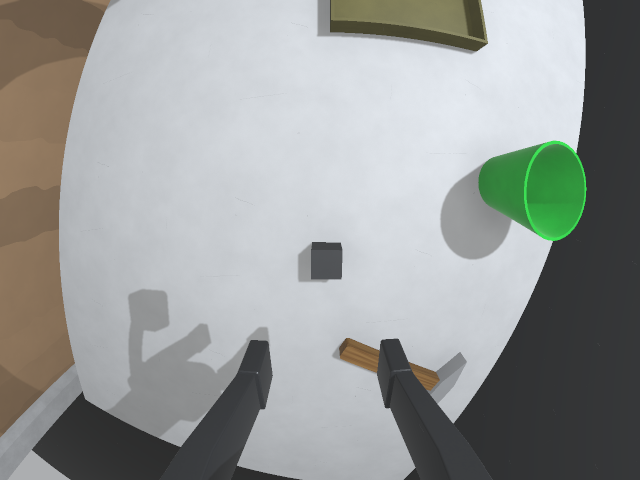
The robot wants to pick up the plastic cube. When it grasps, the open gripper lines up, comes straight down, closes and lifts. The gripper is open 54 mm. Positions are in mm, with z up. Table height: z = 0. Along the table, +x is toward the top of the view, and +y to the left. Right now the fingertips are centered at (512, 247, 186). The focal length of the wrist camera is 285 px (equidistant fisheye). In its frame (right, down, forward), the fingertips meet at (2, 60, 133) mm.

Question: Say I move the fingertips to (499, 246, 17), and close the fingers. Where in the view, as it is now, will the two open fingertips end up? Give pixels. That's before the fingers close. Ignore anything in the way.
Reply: (299, 269) and (350, 269)

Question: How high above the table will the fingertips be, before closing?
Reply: 17 mm

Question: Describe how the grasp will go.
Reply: It's held firmly, and lifts cleanly.

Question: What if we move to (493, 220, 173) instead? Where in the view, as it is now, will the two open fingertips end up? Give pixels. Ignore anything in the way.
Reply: (324, 372) and (416, 366)

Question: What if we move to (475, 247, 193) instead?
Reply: (275, 416) and (373, 416)
